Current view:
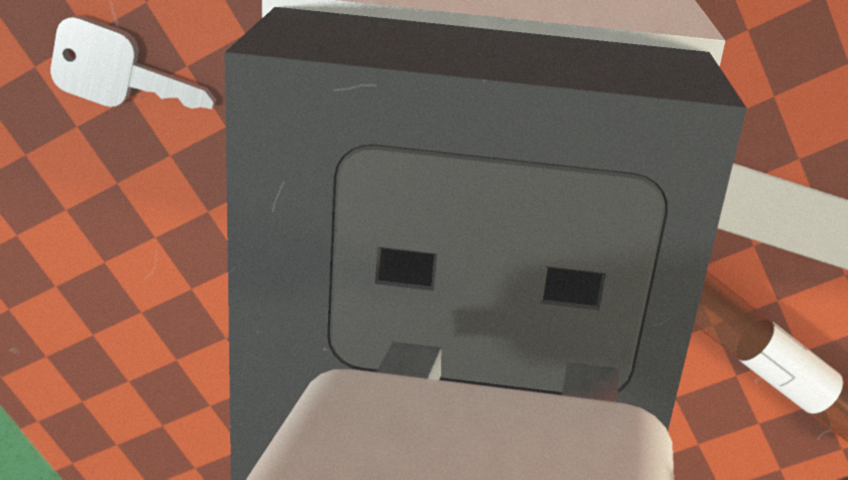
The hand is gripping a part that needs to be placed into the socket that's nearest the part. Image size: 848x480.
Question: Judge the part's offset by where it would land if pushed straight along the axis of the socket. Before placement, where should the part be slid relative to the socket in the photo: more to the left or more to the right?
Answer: It should be slid more to the left.
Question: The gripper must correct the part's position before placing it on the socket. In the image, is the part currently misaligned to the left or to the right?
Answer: To the right
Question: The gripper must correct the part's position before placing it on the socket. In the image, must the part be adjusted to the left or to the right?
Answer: To the left
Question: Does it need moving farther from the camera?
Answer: No.
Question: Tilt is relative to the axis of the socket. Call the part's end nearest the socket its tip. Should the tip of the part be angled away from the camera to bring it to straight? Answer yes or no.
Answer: no
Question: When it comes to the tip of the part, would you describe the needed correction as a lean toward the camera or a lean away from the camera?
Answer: Toward
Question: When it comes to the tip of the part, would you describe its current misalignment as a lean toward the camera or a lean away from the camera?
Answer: Away
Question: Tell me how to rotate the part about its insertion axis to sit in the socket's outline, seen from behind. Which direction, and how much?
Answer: Clockwise, 4 degrees
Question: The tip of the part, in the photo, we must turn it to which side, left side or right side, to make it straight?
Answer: left
